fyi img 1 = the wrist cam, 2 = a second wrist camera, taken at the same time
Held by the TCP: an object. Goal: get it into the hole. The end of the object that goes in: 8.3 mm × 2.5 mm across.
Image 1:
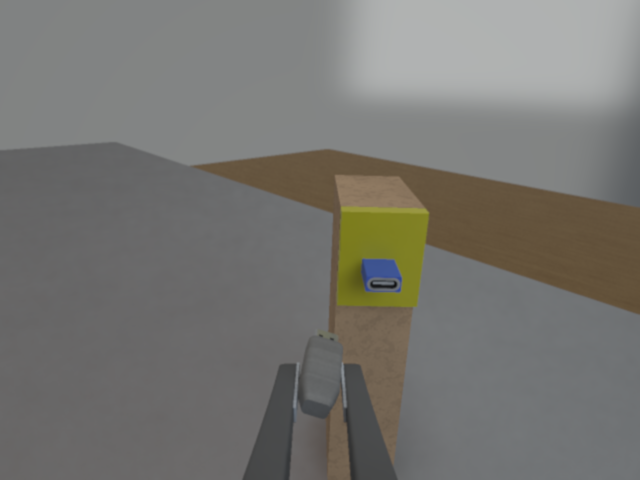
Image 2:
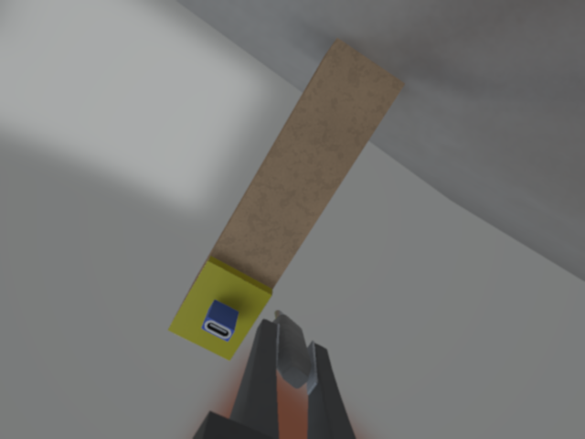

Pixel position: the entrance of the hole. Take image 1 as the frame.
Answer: (383, 284)

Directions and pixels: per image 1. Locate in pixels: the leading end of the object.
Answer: (326, 334)

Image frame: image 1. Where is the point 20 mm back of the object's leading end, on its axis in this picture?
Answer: (320, 376)

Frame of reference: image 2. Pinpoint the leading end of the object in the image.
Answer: (283, 317)

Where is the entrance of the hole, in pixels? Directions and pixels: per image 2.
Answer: (217, 329)

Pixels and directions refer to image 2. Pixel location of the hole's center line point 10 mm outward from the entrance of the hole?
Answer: (212, 345)

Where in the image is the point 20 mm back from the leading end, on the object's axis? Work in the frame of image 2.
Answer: (290, 351)

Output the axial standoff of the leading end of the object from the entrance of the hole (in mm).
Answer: 1.9

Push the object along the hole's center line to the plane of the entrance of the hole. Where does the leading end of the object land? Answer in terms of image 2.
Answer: (283, 314)

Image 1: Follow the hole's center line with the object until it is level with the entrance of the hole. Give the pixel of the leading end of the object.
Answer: (326, 330)

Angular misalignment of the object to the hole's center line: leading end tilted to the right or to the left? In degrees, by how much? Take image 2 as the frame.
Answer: 7° left

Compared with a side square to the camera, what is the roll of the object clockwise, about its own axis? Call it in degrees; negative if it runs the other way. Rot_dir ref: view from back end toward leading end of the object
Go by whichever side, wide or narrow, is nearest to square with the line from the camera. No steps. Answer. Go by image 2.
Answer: -34

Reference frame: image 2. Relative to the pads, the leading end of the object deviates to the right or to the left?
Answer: left

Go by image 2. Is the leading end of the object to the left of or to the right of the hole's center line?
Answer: right

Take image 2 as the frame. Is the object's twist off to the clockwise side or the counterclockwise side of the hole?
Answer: clockwise

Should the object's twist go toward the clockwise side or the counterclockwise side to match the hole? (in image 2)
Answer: counterclockwise

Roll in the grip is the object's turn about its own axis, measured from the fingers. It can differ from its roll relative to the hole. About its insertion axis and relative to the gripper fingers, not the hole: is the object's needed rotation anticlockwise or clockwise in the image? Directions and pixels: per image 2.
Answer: anticlockwise

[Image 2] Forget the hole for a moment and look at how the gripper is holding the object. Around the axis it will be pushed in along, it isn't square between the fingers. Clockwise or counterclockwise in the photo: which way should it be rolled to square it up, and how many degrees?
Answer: counterclockwise, 17 degrees

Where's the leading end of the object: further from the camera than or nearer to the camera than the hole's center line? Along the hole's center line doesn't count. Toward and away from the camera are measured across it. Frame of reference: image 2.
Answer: nearer

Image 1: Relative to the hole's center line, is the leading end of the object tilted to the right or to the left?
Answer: right

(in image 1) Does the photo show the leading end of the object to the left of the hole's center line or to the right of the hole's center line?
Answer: left
